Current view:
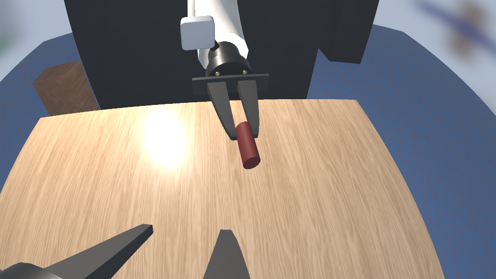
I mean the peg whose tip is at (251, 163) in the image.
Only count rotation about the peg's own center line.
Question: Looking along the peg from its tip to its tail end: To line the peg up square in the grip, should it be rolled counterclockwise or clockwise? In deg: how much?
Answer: counterclockwise, 21.4°
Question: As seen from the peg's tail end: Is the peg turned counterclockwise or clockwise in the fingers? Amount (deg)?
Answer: counterclockwise, 21.4°
